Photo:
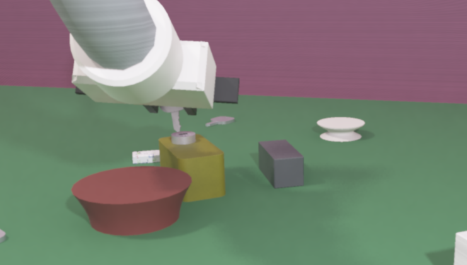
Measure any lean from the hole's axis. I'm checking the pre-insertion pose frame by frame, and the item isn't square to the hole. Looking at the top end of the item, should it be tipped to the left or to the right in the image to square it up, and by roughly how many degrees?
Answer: To the right, about 6°

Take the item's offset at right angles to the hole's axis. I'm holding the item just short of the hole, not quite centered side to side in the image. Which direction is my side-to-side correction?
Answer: Rightward.

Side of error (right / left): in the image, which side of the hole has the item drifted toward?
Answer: Left
